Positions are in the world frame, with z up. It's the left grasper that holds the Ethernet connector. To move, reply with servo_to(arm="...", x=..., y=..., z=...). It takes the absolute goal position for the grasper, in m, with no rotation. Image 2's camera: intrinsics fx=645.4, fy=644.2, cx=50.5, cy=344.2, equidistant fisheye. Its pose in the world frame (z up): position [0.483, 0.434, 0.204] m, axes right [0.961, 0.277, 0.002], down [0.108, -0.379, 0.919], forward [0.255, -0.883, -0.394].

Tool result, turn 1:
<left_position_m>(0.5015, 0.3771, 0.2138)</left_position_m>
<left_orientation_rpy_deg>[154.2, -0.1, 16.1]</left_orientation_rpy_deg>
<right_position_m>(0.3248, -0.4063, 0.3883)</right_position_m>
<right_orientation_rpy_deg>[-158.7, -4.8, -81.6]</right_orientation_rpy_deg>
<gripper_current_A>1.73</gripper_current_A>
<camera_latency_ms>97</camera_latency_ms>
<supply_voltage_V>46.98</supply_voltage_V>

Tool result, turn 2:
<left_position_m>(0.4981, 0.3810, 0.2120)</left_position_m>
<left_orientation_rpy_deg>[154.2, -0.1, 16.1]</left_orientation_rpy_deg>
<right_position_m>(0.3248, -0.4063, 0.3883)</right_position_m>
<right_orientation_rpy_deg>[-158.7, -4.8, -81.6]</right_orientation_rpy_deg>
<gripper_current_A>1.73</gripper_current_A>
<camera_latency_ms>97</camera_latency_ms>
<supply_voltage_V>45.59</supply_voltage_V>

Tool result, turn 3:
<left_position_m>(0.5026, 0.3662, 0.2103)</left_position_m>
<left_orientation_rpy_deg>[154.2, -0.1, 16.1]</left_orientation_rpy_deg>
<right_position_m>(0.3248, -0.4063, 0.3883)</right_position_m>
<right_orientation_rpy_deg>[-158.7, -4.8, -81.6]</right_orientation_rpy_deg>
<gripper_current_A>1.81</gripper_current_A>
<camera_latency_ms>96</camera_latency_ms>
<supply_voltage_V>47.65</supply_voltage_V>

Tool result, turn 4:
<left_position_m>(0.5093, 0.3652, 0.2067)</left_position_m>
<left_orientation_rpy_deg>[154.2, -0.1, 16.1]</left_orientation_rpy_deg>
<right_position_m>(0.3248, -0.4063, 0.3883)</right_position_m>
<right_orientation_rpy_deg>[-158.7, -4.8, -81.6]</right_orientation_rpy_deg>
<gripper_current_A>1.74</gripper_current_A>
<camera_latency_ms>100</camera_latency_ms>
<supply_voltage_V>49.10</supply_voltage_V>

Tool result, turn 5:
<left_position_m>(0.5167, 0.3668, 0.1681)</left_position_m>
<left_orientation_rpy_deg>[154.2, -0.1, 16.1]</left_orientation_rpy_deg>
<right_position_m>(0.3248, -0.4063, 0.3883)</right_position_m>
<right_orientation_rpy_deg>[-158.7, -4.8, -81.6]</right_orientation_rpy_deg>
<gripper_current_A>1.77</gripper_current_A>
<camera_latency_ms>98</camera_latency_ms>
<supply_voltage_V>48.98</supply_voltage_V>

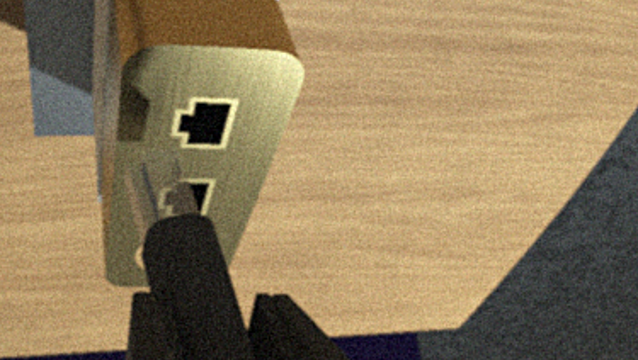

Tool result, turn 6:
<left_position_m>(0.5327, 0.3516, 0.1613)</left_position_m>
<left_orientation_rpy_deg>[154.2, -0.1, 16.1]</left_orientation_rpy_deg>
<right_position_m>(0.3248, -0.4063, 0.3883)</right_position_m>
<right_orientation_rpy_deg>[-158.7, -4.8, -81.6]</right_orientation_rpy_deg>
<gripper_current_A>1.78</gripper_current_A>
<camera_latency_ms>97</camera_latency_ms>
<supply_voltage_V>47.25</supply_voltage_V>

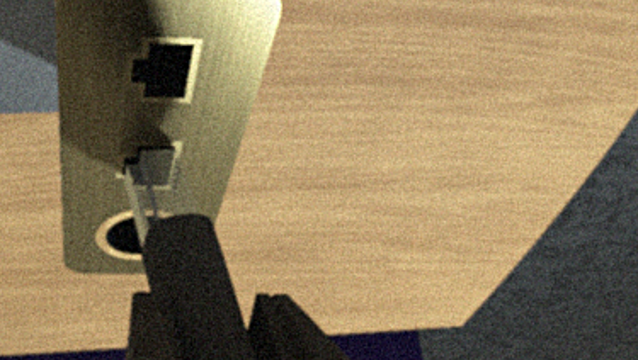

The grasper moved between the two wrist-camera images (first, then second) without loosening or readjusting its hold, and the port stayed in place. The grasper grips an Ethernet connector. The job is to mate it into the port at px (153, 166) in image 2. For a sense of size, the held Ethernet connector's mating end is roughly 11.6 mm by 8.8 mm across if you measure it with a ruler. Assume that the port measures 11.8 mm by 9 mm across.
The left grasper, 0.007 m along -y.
servo_to(arm="left", x=0.5327, y=0.3446, z=0.1613)
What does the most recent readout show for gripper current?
1.78 A
